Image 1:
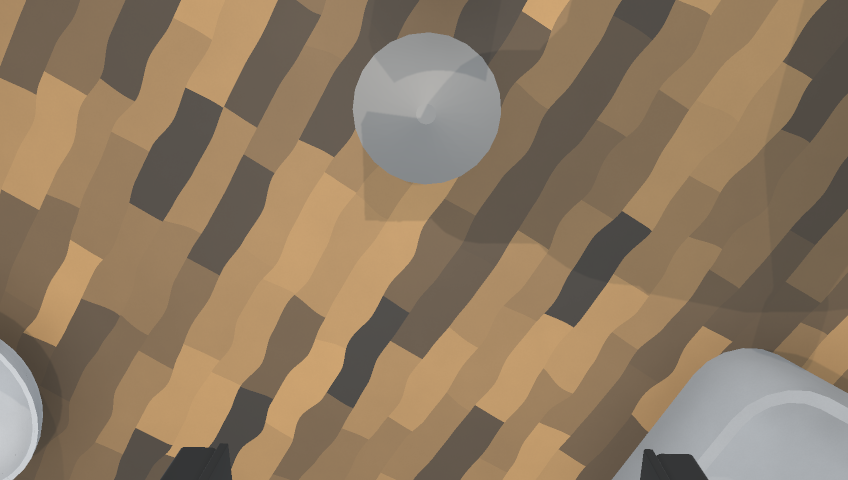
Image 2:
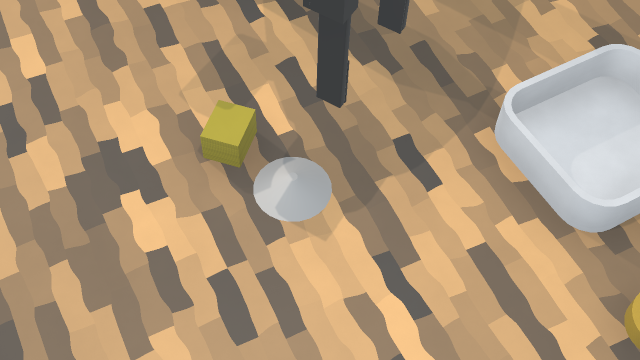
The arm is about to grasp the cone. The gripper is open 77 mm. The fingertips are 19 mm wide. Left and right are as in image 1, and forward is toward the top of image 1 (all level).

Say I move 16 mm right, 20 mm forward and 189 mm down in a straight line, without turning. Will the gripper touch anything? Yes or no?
No
